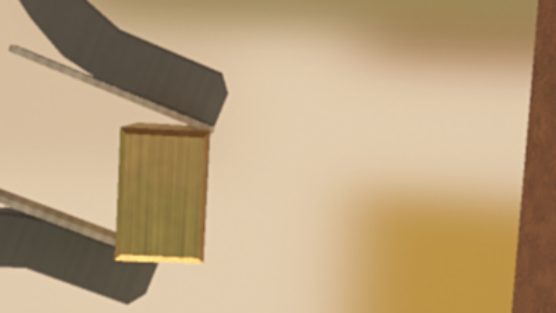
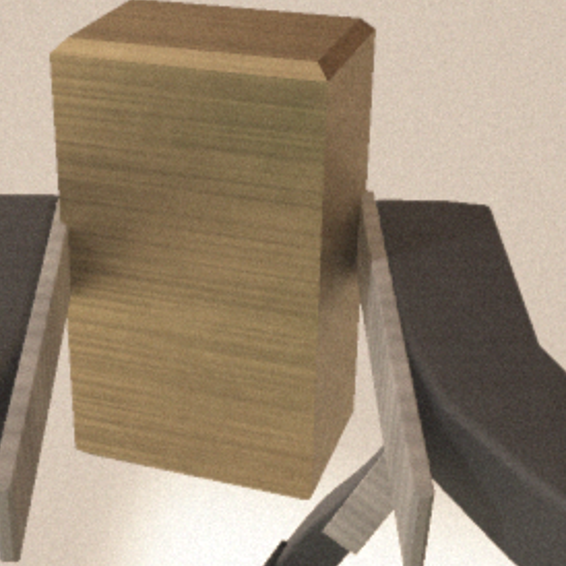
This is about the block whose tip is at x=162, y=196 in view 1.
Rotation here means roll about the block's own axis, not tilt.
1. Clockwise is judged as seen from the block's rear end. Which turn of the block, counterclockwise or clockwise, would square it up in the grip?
Counterclockwise
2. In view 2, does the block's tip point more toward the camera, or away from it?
Away
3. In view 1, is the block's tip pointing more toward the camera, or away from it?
Toward
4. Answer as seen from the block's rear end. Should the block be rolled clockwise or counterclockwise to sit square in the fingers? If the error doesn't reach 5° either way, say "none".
Counterclockwise
